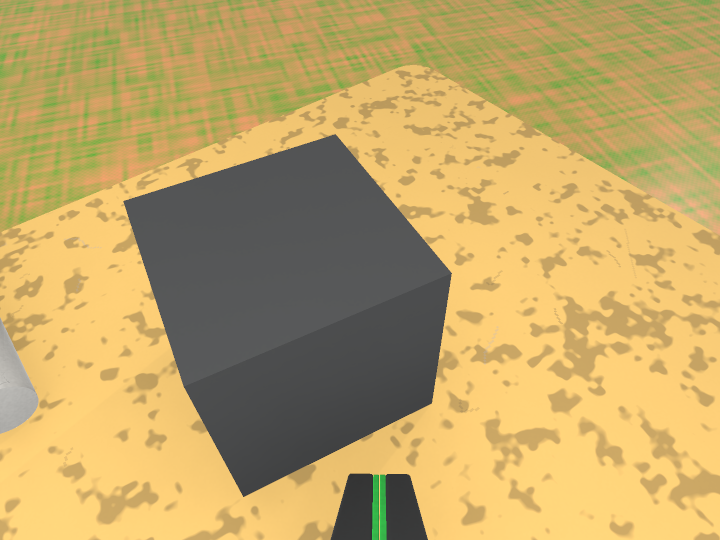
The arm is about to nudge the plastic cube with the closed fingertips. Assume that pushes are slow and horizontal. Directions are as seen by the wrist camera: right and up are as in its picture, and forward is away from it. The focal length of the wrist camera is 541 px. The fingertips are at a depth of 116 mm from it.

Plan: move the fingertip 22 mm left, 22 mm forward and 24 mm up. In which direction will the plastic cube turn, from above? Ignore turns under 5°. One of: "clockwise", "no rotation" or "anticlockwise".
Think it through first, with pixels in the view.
The push goes from [379, 511] to [289, 379].
In the view, it goes mostly up.
The center of mass is at [290, 310]. Projected to the push's height, it's at [298, 350].
The push's line passes left of the center of mass.
Pushing up, left of the center of mass, turns it clockwise.
Answer: clockwise
